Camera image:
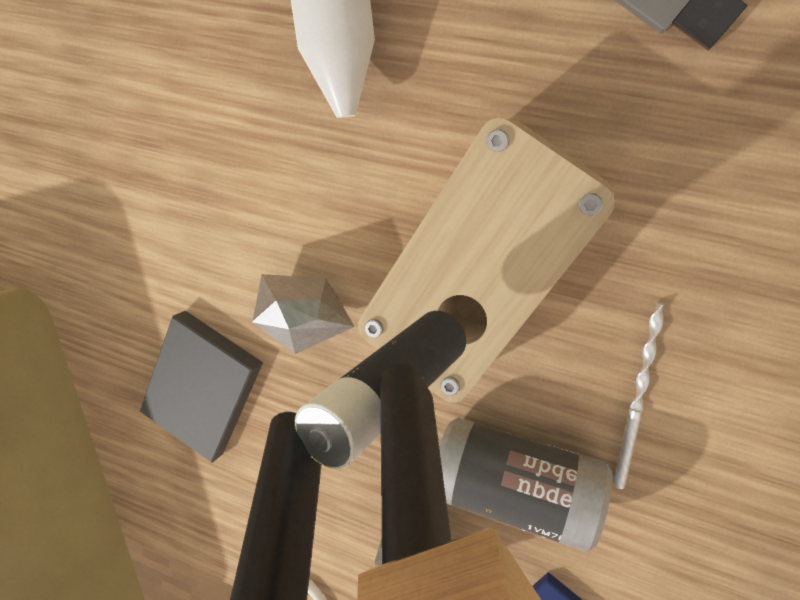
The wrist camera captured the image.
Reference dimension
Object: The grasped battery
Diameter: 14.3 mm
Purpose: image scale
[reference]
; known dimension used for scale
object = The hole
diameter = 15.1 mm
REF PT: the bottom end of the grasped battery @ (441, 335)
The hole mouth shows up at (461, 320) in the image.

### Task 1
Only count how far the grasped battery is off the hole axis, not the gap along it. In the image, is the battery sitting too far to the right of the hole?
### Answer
No
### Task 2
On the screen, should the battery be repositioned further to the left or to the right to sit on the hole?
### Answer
It should be repositioned further to the right.
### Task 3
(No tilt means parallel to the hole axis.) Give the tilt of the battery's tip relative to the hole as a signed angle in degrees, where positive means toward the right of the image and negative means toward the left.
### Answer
+12°
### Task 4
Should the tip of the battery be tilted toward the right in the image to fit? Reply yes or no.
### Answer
no
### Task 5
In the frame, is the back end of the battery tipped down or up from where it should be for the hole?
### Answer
down
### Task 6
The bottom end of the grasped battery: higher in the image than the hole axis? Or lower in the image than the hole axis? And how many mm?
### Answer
higher, 1.4 mm
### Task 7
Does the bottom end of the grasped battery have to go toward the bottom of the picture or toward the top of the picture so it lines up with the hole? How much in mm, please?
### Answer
down, 1.4 mm
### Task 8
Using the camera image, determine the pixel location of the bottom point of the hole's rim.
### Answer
(460, 344)
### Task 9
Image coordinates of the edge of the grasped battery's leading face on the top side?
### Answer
(441, 310)
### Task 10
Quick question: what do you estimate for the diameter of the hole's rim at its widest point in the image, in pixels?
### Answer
52 px
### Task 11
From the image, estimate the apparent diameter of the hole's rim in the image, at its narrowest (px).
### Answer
48 px
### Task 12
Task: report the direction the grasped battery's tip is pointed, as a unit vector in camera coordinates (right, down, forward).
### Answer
[0.51, -0.34, 0.79]
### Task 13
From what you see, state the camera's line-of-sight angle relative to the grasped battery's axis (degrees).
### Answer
37°
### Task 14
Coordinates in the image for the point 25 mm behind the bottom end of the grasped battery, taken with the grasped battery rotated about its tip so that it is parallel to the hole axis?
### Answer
(412, 371)
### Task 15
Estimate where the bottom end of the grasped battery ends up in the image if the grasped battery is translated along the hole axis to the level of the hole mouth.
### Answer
(458, 315)
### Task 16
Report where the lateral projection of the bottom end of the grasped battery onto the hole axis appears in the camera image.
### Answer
(444, 341)
